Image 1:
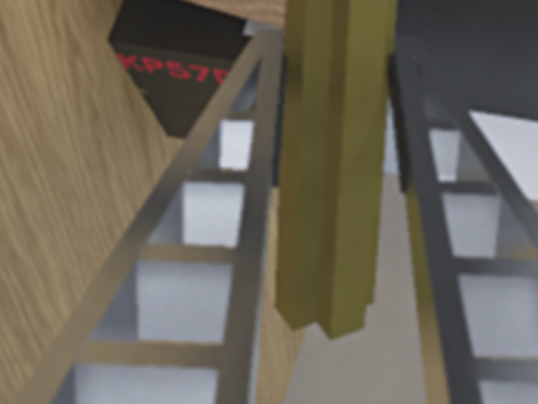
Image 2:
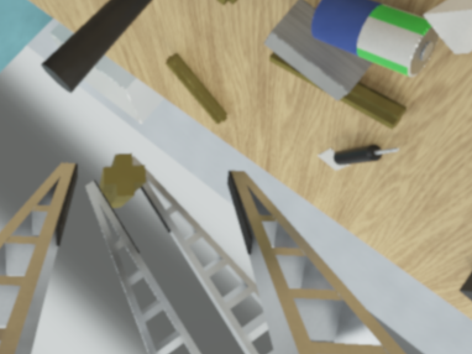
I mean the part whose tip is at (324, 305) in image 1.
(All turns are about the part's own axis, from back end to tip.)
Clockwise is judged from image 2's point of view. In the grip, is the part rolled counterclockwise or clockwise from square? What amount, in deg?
clockwise, 29°

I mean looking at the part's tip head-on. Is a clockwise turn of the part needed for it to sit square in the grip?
no

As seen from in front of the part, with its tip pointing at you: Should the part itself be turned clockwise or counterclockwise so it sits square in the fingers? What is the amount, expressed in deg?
counterclockwise, 29°

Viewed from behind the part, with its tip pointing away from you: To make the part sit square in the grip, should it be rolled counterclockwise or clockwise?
clockwise

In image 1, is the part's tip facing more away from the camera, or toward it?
away
